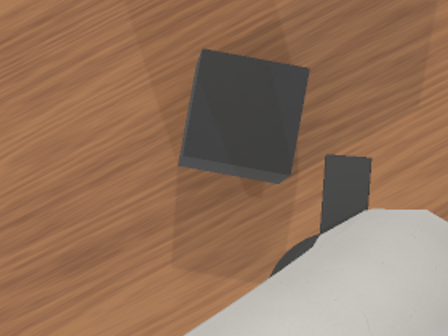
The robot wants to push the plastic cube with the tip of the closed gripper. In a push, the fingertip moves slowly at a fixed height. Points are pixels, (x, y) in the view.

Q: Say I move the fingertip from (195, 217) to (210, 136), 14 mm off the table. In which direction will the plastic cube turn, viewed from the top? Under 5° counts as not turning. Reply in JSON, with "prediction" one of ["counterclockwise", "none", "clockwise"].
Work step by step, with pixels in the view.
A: In the view, it goes mostly up.
The center of mass is at (241, 118).
The push's line passes left of the center of mass.
Pushing up, left of the center of mass, turns it clockwise.
Answer: {"prediction": "clockwise"}
